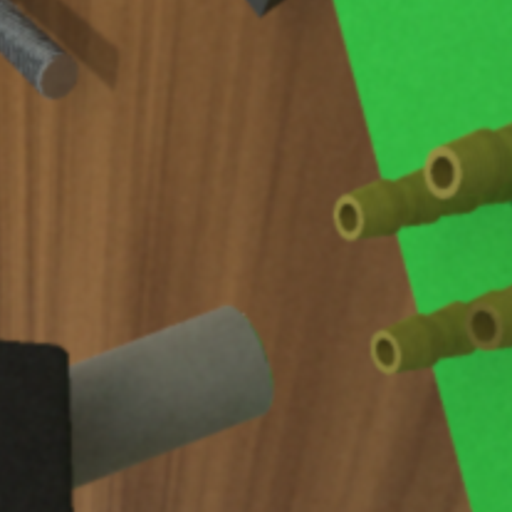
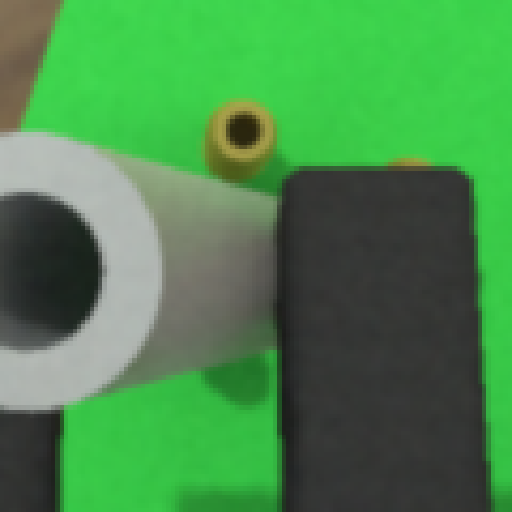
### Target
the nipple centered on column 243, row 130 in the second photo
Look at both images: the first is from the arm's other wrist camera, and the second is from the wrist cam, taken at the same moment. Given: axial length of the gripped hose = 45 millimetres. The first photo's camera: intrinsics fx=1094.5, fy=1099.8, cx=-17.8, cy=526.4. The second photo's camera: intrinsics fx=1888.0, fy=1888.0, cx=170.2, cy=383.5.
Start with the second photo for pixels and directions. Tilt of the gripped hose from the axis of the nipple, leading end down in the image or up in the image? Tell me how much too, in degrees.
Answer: Up, 0.4°
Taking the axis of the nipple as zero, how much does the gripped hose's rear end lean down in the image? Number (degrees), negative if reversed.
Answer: 0.4
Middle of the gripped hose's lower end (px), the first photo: (247,359)
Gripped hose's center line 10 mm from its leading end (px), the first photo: (128,405)
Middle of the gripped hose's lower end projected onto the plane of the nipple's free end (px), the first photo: (397,313)
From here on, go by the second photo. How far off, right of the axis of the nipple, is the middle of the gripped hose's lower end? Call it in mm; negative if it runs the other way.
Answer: -0.2
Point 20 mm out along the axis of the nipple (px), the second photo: (258,97)
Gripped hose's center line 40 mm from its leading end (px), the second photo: (67,272)
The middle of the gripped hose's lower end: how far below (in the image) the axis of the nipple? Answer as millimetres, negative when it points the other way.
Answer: 9.1
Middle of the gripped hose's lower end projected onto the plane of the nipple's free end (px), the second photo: (240,276)
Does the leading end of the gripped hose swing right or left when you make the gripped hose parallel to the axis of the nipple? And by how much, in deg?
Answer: Left, 11.4°
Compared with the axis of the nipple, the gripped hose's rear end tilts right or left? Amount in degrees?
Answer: Left, 11.4°
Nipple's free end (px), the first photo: (348,217)
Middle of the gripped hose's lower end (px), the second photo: (249,274)
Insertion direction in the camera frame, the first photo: [0.92, -0.30, 0.26]
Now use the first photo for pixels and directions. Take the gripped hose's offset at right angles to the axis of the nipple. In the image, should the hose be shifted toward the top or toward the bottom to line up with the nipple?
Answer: Toward the top
